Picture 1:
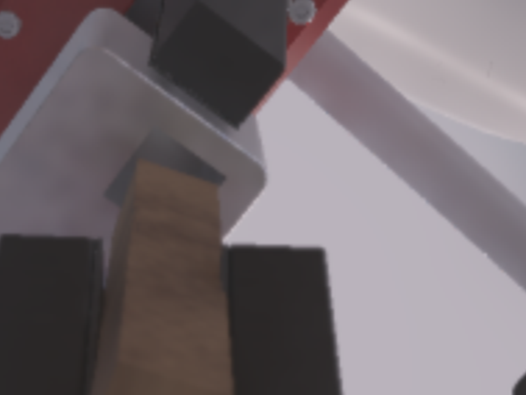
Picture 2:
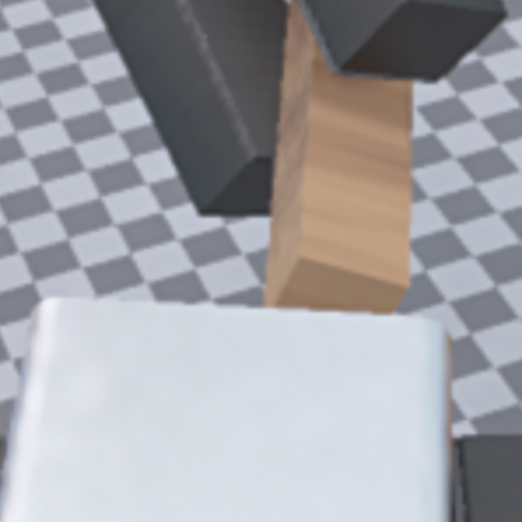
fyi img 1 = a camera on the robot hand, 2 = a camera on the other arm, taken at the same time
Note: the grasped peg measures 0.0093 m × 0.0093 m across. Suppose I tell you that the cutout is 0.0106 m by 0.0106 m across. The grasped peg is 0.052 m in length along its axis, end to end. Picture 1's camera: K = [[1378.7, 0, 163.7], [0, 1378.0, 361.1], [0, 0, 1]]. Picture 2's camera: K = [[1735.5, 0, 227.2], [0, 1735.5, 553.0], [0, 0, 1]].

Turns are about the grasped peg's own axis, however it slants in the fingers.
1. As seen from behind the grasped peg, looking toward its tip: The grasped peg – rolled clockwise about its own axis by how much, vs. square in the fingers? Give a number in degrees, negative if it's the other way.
+17
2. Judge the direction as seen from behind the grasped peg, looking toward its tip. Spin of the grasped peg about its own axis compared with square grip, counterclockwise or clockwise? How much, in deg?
17 degrees clockwise
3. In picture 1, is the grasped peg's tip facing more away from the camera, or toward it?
Away
